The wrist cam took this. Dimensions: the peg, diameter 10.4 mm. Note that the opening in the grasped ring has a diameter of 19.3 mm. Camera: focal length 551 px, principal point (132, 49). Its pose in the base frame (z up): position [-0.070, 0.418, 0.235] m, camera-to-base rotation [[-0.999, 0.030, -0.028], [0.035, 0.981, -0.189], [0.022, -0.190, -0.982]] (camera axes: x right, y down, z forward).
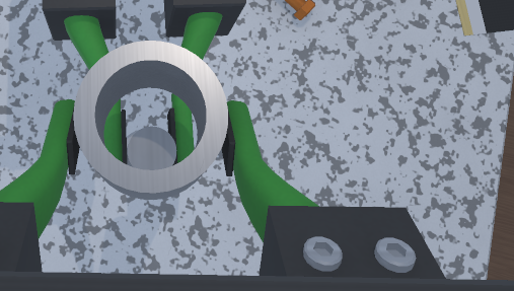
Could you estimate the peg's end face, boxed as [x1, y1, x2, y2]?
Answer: [127, 126, 176, 176]
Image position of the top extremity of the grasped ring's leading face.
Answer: (150, 71)
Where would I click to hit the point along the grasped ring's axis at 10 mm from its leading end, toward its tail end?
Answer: (150, 123)
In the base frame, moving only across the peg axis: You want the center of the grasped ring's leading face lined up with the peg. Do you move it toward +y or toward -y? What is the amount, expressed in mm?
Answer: 3.5 mm +y
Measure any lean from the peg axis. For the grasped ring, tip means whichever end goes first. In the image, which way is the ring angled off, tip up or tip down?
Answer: Tip down
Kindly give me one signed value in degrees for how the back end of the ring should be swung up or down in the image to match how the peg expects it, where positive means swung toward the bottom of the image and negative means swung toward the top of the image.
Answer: +6°
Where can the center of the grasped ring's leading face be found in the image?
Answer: (150, 133)
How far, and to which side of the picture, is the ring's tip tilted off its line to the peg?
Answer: 3° to the right
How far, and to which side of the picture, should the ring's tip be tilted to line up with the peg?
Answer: 3° to the left
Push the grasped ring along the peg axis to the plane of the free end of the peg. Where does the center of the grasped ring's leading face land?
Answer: (149, 134)
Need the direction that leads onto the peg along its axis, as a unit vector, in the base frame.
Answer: [0.00, 0.03, -1.00]
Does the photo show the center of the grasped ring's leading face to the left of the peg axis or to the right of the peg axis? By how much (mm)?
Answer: 0.5 mm left
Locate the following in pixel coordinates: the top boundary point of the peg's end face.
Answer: (151, 126)
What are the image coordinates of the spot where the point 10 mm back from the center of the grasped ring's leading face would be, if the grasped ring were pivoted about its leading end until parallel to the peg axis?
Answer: (153, 129)
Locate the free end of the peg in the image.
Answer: (152, 151)
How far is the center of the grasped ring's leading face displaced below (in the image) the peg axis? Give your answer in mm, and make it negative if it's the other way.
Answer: -3.5
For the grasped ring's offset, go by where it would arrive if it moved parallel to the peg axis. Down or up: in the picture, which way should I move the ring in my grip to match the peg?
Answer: down
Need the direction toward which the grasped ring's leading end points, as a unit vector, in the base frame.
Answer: [-0.05, 0.13, -0.99]
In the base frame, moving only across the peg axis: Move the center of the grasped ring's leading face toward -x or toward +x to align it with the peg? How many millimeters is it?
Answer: 0.4 mm -x
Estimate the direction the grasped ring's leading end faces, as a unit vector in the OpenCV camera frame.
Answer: [0.03, 0.32, 0.95]
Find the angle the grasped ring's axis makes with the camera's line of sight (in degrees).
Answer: 10
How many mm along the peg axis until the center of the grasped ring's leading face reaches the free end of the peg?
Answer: Hard to tell from nearly end-on: about 0 to 12 mm. A look from the side would settle it.
